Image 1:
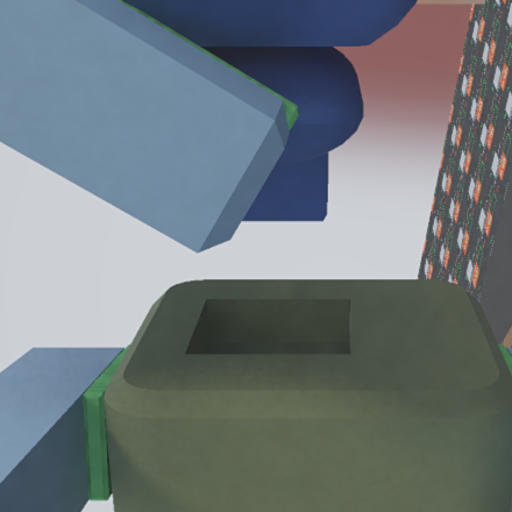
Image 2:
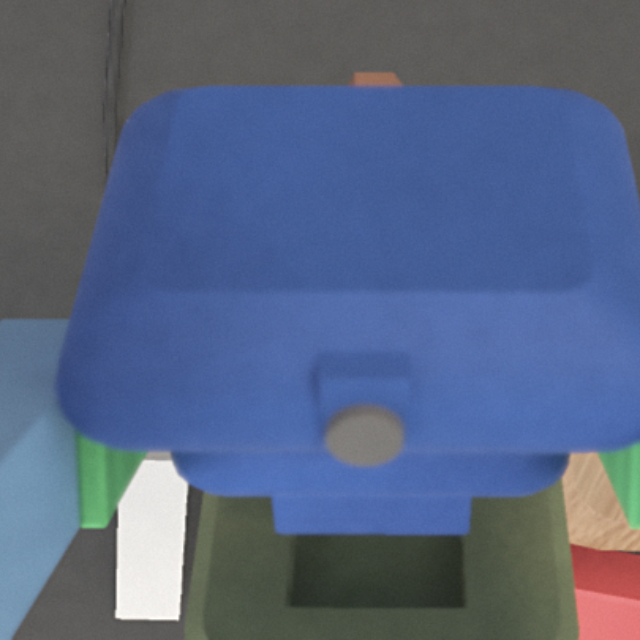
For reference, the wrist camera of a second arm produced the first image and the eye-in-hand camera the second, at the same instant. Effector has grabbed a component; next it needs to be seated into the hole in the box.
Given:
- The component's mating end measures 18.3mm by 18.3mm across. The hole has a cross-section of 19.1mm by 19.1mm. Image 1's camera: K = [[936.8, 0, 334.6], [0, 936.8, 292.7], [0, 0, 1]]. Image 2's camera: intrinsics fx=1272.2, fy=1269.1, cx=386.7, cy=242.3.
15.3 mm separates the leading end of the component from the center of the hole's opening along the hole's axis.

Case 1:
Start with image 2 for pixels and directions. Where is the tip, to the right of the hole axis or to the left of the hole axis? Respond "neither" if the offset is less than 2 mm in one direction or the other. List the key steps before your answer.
Tip at (373, 461), hole at (377, 532)
Gap along the axis ≈ 15.3 mm
Pushed straight in, it lands at (375, 550)
Its miss has a component of 2.0 px left
Scale that way ≈ 9.14 px/mm
Offset = 2.0 / 9.14 = 0.2 mm
Final answer: neither
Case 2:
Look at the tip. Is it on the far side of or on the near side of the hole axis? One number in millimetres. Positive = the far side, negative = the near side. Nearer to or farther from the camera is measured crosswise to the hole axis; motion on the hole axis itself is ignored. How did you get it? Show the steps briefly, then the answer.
Image 2: tip at (373, 461), hole at (377, 532)
Image 1: tip at (250, 202), hole at (273, 324)
Let g be the gap along the axis, d the offset away from image 2's camera, and s the offset to the right in image 2
s ≈ -0.2 mm
In image 2 it looks 6.9 mm out along the axis: 0.58 g + 0.81 d = 6.9
In image 1 it looks 14.4 mm out along the axis: 0.94 g - 0.01 d - 0.35 s = 14.4
Solving: g = 15.2 mm, d = -2.4 mm
Final answer: -2.4
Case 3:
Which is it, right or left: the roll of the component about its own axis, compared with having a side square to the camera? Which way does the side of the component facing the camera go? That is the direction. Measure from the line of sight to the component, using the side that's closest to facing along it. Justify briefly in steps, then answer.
Across its tip, its midline runs from (287, 461) to (460, 462)
Square to the camera, that would run from (287, 463) to (460, 460)
So it's rolled about 2° left
Final answer: left
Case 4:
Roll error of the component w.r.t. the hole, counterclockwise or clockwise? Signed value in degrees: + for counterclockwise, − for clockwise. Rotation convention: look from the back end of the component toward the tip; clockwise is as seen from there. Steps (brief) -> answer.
Across its tip, its midline runs from (287, 461) to (460, 462)
Matched to the hole, that would run from (287, 461) to (460, 462)
So it's rolled about 0°
Final answer: 0
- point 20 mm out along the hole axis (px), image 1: (270, 163)
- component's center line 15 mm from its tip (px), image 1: (246, 73)
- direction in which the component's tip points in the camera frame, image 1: [0.00, 0.95, 0.32]
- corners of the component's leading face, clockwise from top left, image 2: (293, 396), (457, 397), (463, 534), (281, 533)
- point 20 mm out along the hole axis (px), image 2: (375, 413)
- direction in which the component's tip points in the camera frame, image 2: [0.01, 0.75, 0.66]
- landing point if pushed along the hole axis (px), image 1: (254, 324)
